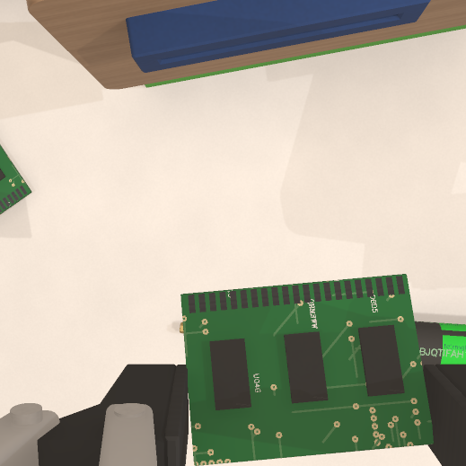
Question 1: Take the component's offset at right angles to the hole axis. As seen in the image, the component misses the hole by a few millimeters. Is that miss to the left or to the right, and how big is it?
To the left, 4 mm
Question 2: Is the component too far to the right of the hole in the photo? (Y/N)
N
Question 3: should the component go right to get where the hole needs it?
yes
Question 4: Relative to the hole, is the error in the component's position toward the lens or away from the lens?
Away from the lens
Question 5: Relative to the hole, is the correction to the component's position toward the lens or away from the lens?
Toward the lens
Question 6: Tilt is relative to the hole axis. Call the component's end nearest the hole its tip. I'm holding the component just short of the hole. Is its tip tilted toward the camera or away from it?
Away from the camera.
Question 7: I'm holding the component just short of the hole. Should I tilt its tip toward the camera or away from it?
Toward the camera.
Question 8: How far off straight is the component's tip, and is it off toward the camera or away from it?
20°, away from the camera
